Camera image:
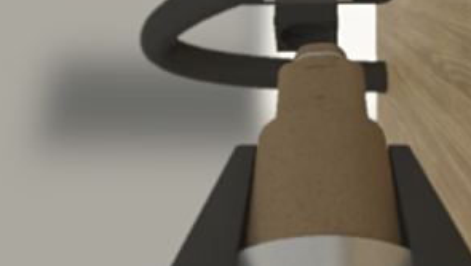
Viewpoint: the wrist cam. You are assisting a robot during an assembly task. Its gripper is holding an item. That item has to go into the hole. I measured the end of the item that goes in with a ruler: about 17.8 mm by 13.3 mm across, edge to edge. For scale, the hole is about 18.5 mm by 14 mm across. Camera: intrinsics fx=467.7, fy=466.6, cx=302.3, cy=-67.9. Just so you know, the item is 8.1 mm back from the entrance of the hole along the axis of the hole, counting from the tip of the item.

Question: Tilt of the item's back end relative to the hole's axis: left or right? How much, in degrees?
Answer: 0°

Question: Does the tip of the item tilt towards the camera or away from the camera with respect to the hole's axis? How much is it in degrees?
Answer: Away, 9°

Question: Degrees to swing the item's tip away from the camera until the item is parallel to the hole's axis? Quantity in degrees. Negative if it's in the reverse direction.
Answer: -9

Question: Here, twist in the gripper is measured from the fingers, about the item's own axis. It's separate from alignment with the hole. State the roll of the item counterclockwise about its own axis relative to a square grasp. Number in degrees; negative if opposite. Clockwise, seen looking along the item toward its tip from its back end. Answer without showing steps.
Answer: 4

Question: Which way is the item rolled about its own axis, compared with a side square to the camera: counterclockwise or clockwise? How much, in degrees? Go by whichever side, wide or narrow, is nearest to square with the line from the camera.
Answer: Counterclockwise, 4°

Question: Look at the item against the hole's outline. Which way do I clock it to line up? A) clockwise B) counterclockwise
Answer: A

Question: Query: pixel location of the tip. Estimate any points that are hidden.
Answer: x=320, y=57

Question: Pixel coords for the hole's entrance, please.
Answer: x=306, y=37

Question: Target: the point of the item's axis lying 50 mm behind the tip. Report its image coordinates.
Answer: x=323, y=212

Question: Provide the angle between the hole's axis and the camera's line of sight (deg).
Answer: 53°

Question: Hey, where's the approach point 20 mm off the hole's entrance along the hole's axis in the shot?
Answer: x=306, y=89

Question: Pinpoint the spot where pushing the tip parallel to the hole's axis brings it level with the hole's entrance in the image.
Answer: x=320, y=37

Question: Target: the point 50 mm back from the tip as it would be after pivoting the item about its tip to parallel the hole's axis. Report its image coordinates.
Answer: x=323, y=226

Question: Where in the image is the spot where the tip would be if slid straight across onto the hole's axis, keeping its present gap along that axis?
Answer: x=306, y=57
